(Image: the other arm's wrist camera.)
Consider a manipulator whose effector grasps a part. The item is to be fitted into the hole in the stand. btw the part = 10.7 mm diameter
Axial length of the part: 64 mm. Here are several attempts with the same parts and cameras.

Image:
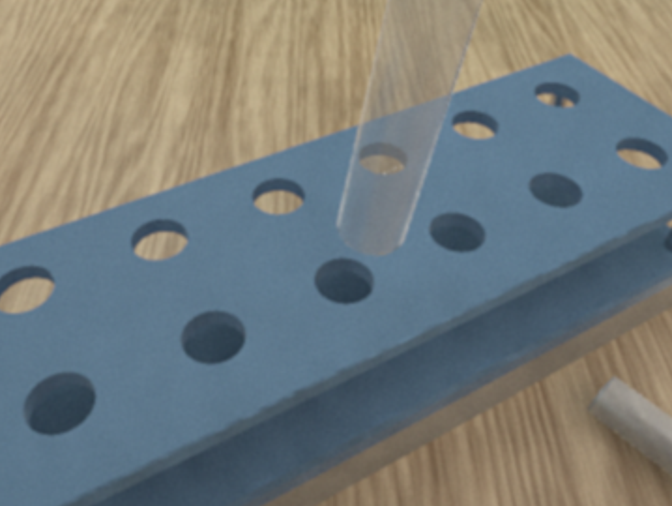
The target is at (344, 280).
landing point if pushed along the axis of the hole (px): (358, 330)
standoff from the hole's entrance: 26 mm

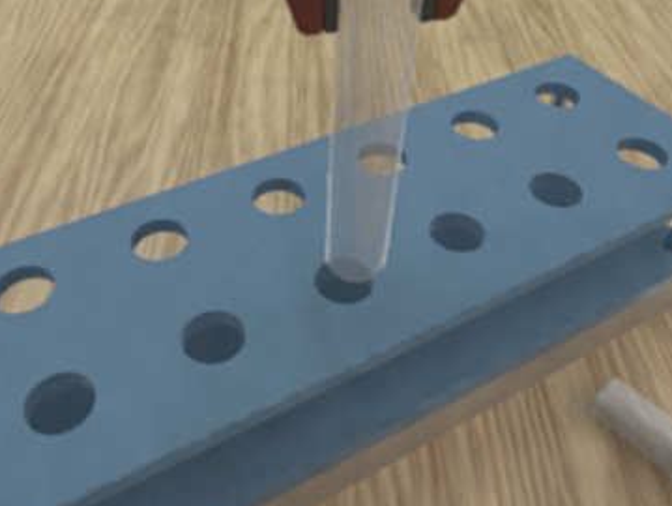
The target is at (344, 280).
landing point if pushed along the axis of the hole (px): (351, 301)
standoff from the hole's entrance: 12 mm

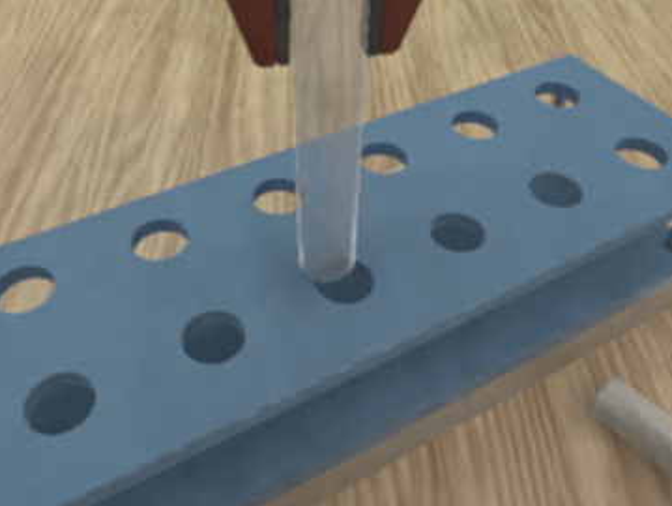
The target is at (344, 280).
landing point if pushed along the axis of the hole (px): (326, 272)
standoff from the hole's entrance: 3 mm
